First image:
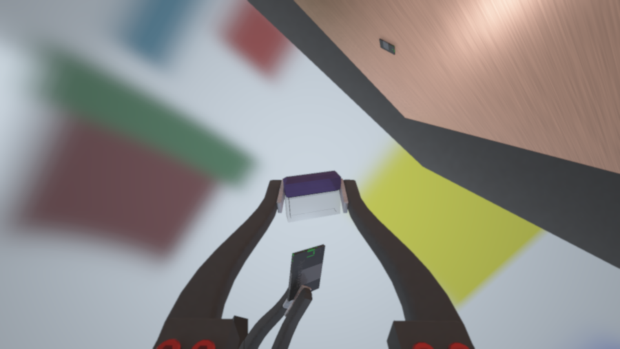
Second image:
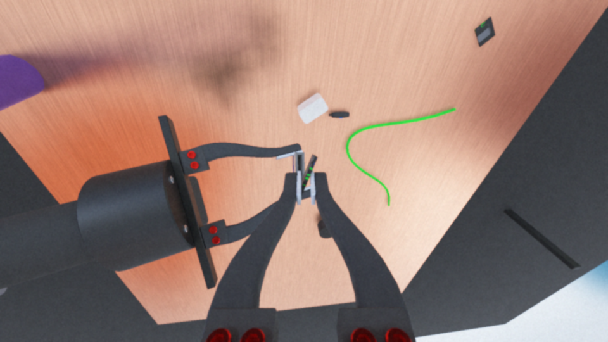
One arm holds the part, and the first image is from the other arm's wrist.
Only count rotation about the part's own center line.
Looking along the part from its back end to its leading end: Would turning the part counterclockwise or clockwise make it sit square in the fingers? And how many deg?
Counterclockwise, 23°
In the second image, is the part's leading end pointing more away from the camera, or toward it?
Away
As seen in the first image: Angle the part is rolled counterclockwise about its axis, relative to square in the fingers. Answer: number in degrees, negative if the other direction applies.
23
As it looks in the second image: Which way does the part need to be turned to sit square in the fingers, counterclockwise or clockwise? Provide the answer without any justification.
Counterclockwise
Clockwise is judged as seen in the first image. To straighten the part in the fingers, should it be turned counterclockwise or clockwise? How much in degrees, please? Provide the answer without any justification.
Clockwise, 23°
